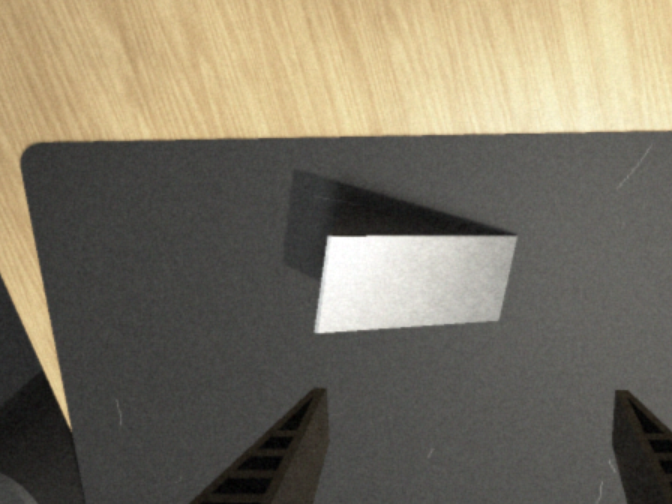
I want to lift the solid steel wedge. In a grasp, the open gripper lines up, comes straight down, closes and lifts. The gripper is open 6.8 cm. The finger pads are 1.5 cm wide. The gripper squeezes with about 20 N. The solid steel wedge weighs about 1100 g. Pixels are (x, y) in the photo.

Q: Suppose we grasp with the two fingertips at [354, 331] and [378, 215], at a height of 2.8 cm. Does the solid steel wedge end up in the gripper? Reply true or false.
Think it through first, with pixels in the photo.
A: Way in: clear.
The fingers overlap it by 1.8 cm from their tips.
Width at the pads: 5.2 cm
Once gripped, the pads press on it head-on.
Weight: about 1100 g
Center of mass: [396, 270], 1.5 cm horizontally from the middle of where it's gripped
The pads can hold that.
Answer: true
